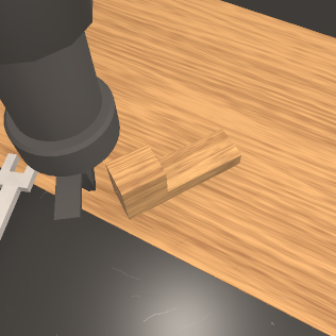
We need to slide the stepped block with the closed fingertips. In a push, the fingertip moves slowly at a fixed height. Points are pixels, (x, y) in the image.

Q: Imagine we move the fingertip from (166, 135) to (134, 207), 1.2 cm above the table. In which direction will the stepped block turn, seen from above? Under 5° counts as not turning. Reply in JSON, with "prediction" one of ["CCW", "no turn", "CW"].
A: {"prediction": "CCW"}
